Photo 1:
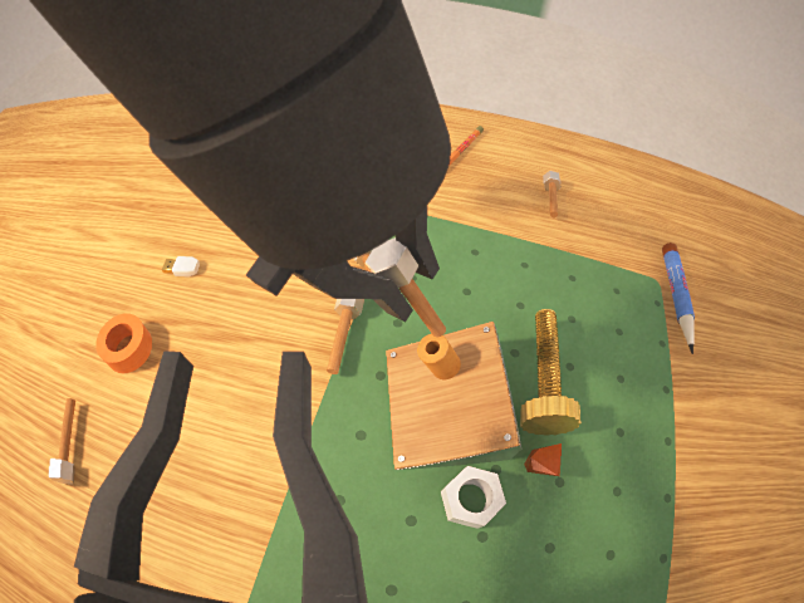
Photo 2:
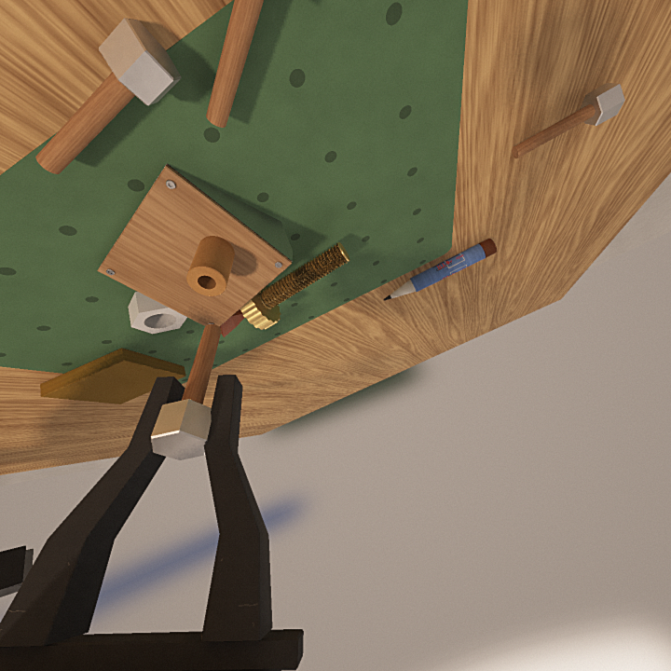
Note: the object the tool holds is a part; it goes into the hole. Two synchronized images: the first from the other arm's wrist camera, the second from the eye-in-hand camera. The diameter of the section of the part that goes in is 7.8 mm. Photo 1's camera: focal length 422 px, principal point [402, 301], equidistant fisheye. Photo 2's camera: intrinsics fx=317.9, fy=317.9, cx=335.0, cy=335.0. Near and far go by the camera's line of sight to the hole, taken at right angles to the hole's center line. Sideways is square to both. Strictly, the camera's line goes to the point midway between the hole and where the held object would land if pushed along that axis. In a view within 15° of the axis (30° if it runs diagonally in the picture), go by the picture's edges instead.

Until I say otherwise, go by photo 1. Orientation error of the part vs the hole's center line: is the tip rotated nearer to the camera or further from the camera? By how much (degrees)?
7 degrees nearer

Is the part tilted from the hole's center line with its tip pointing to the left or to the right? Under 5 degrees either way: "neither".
neither

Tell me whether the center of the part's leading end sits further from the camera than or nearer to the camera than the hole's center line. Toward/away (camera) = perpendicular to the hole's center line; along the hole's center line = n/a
Nearer

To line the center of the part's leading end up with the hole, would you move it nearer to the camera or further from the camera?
Further
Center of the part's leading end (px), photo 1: [439, 330]
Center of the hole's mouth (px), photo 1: [432, 347]
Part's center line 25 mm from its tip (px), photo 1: [419, 303]
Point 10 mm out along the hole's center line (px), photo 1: [426, 340]
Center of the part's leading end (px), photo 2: [212, 330]
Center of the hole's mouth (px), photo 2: [206, 282]
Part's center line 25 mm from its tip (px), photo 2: [201, 368]
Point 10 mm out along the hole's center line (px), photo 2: [202, 295]
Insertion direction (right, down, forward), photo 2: [-0.06, -0.75, 0.65]
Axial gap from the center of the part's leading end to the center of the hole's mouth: 22.8 mm
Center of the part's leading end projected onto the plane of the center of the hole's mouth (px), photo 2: [221, 298]
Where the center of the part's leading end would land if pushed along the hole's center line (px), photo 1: [451, 349]
